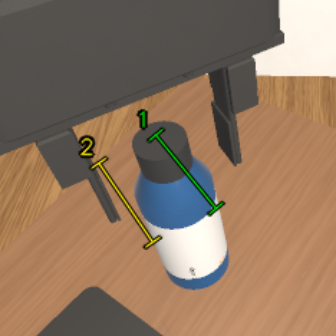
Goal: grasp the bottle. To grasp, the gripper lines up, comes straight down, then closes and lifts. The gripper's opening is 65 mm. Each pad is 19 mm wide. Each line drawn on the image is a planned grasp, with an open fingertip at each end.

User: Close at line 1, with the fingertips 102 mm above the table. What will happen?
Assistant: It's held firmly, and lifts cleanly.
